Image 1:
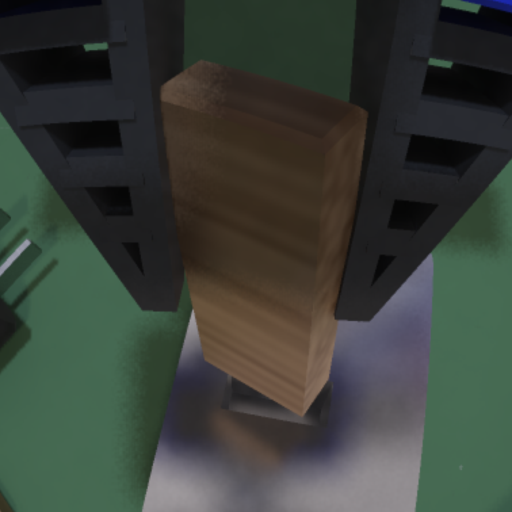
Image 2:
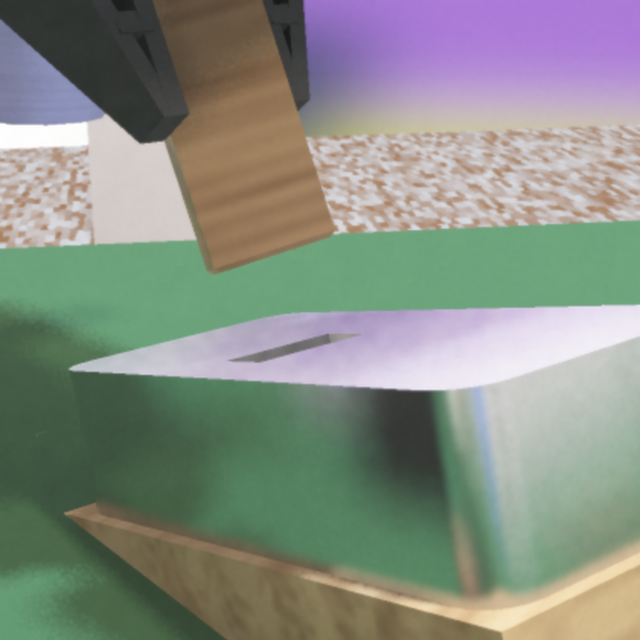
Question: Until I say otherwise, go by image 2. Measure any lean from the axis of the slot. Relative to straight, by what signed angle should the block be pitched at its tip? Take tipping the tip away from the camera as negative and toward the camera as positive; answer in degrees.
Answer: -3.4°

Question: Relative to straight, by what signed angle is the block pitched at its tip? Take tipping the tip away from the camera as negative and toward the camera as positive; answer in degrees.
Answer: +3.4°

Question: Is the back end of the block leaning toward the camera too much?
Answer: No

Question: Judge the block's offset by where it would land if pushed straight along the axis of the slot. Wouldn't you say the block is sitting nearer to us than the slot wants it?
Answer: Yes

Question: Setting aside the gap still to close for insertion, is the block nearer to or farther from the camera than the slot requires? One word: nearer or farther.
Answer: nearer

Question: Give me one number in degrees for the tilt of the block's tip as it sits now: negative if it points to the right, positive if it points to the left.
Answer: -8.1°

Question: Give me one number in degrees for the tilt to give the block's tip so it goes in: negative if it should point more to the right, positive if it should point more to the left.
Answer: +8.1°

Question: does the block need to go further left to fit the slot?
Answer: no
